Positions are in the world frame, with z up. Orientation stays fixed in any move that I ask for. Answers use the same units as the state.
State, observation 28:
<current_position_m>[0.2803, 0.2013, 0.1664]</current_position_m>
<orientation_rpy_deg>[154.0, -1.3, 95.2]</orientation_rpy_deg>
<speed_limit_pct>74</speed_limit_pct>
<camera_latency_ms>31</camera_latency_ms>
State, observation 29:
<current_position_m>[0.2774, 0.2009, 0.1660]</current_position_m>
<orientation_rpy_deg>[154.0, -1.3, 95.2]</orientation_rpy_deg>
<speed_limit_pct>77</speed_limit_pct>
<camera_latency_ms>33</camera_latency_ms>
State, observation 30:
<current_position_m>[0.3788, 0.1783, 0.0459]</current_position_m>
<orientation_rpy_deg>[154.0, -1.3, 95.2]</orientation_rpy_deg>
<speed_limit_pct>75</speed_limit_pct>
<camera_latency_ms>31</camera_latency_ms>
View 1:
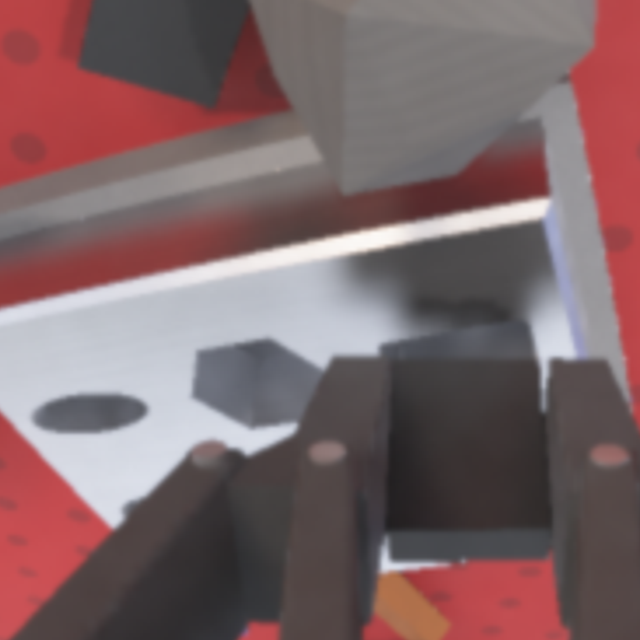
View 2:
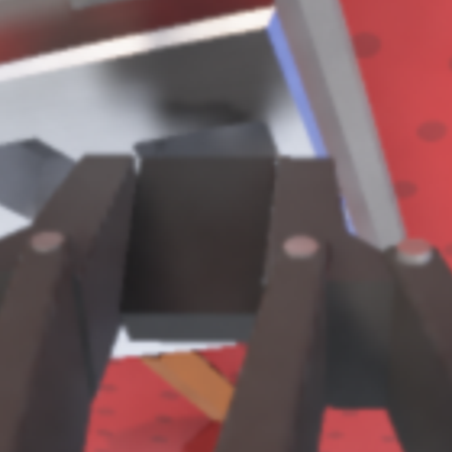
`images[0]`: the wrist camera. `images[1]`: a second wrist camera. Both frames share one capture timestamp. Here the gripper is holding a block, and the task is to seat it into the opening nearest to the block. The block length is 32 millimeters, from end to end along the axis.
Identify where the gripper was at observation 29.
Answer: [0.2774, 0.2009, 0.1660]
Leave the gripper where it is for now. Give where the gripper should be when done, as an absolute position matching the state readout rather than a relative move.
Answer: [0.3788, 0.1783, 0.0459]
